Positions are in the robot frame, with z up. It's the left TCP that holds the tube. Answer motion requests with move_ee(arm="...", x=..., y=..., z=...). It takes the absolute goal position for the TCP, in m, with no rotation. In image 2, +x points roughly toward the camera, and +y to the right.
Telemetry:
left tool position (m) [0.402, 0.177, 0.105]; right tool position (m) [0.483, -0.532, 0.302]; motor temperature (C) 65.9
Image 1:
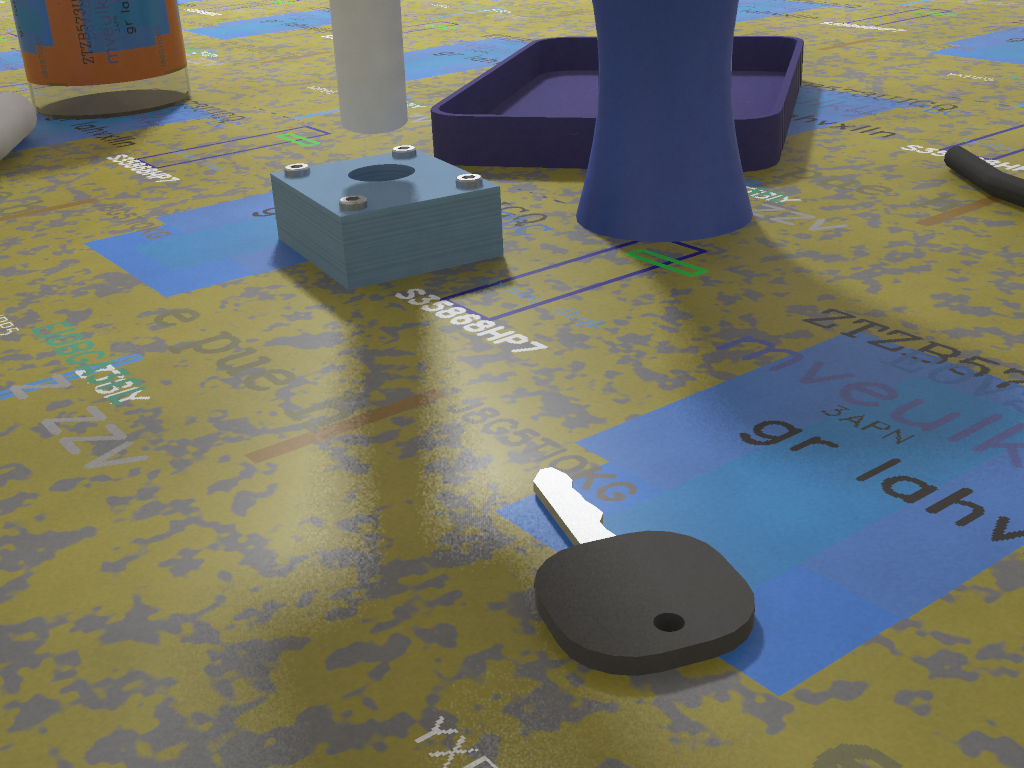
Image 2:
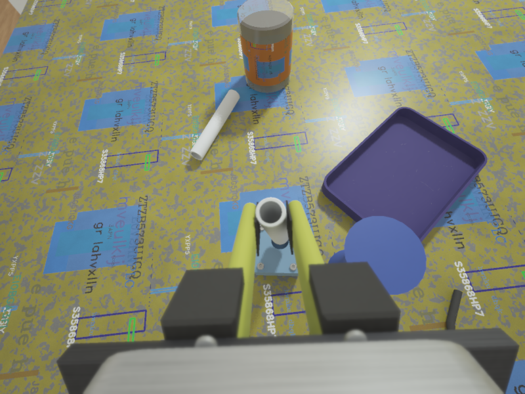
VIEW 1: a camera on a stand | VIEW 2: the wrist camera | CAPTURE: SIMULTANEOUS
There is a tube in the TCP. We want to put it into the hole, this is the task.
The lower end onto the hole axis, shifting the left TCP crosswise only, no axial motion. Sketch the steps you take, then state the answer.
Now at [0.402, 0.177, 0.105]
Move by [0.001, 0.000, 0.000]
x: 0.402 + 0.001 = 0.403
y: 0.177 + 0.000 = 0.177
z: 0.105 + 0.000 = 0.105
Final answer: move_ee(arm="left", x=0.403, y=0.177, z=0.105)
